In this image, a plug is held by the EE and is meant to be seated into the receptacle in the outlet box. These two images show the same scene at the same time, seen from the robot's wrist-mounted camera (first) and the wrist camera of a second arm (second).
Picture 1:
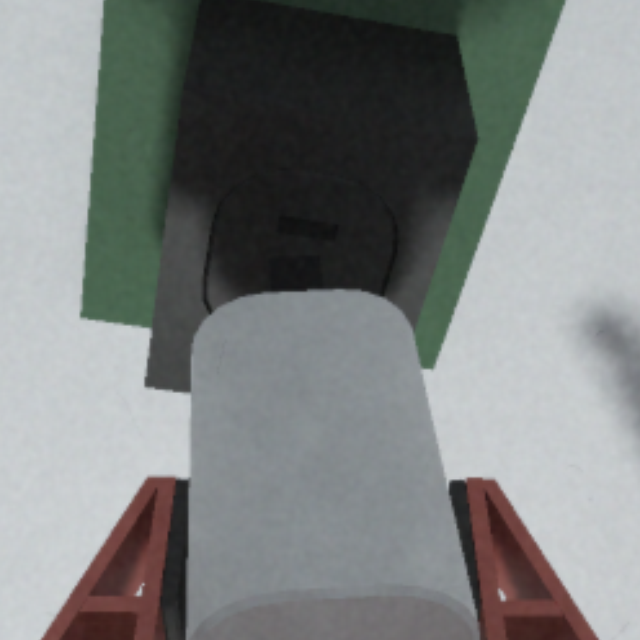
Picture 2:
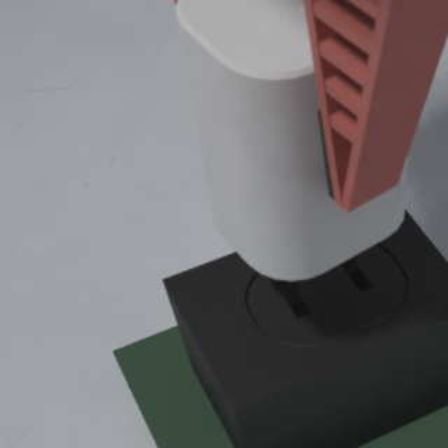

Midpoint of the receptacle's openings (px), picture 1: (298,267)
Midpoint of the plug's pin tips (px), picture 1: (294,299)
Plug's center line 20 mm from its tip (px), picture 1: (305,408)
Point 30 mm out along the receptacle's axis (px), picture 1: (293,438)
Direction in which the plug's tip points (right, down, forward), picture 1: [-0.06, -0.61, 0.79]
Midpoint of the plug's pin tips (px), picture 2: (314,278)
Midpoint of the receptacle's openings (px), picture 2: (327,289)
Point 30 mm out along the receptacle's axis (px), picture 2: (308,162)
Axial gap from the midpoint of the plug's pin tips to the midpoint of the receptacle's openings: 4 mm
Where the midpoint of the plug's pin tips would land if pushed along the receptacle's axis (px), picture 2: (316,293)
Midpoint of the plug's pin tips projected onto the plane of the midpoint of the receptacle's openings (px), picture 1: (295,280)
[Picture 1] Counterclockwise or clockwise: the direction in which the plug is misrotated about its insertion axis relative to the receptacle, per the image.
counterclockwise
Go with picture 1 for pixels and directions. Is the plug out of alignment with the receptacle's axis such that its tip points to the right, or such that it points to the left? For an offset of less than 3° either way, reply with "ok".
Left
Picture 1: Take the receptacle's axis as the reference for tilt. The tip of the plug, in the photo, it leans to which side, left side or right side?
left
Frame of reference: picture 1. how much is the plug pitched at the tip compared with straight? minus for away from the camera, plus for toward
-2°
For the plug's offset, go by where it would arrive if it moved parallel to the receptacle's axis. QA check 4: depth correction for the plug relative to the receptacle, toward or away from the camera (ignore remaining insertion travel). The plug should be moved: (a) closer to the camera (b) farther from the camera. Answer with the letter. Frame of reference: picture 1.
a
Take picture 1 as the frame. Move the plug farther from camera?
No
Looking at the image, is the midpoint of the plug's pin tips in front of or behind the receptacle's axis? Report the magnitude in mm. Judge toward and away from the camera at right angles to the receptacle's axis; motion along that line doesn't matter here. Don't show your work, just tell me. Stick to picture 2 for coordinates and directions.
1 mm in front
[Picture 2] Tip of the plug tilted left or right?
Left
